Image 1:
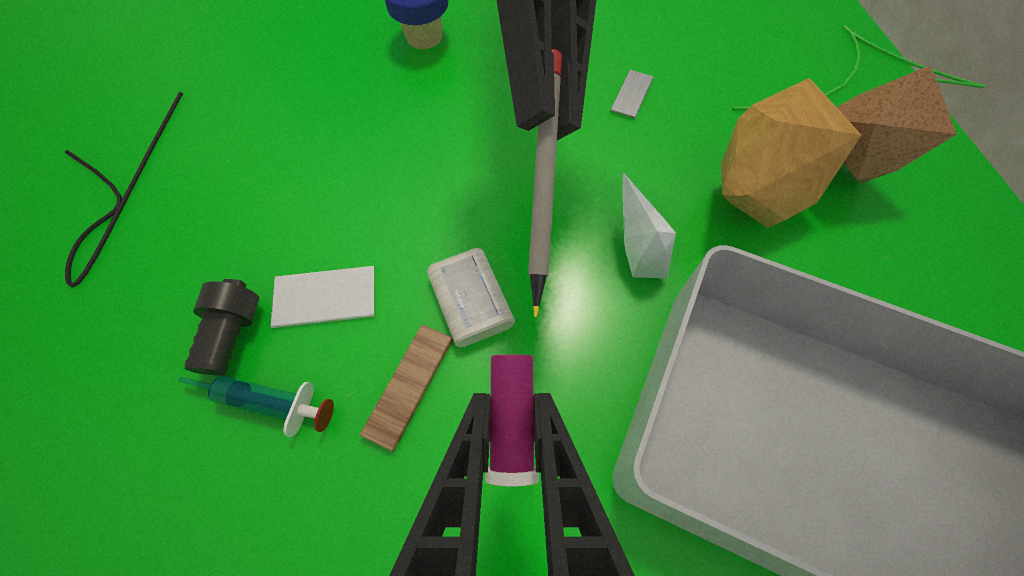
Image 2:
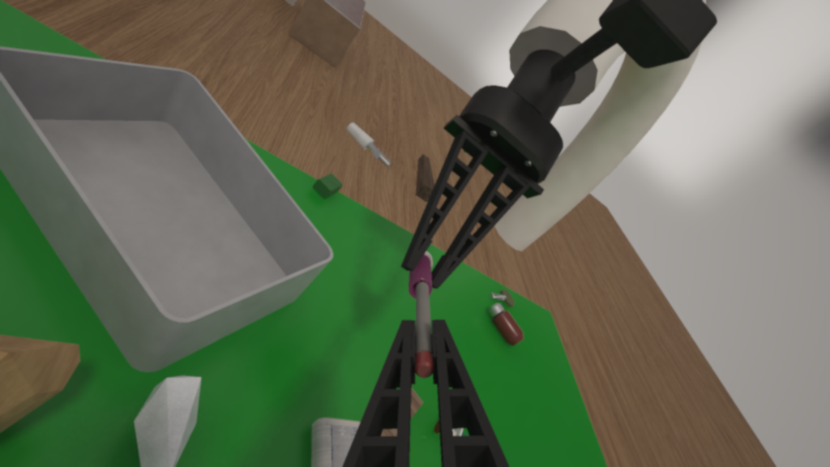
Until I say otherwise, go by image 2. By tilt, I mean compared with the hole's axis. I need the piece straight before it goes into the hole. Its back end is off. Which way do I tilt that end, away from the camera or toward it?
Away from the camera.

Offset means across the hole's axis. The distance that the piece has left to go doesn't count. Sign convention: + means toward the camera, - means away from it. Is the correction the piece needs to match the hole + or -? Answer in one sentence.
The correction is -.

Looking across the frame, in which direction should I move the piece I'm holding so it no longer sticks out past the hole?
To the left.

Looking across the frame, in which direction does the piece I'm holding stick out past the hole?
To the right.

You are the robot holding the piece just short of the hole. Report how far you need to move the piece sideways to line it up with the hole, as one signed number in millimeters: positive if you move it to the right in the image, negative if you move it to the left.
-1.2 mm
